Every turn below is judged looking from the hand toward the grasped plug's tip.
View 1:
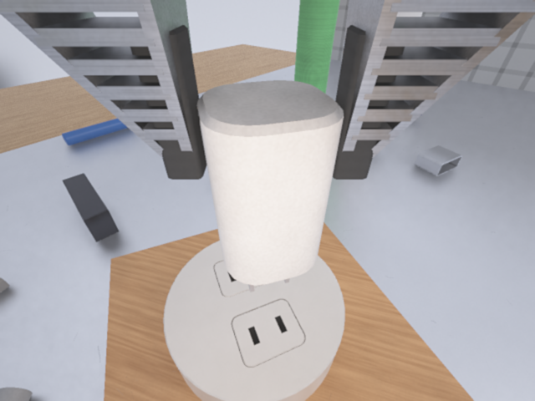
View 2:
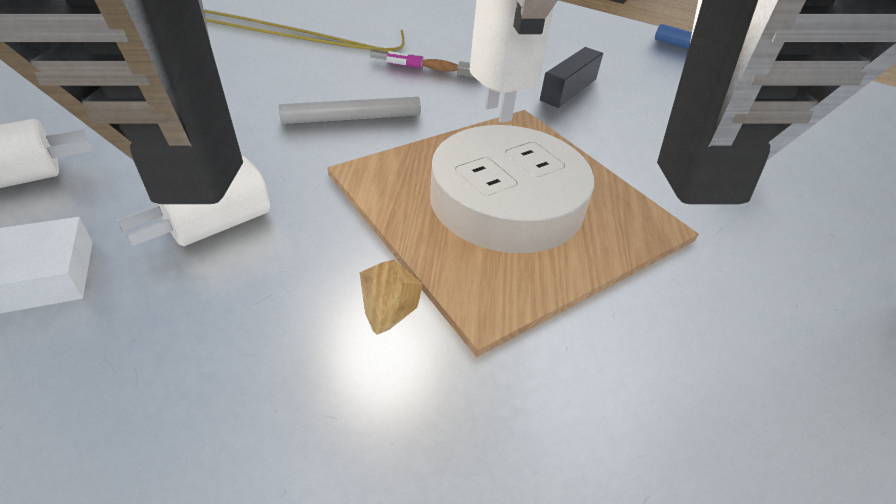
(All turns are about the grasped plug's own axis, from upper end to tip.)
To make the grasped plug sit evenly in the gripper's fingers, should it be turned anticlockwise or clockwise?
Clockwise
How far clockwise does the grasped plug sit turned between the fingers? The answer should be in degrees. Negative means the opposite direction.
-16
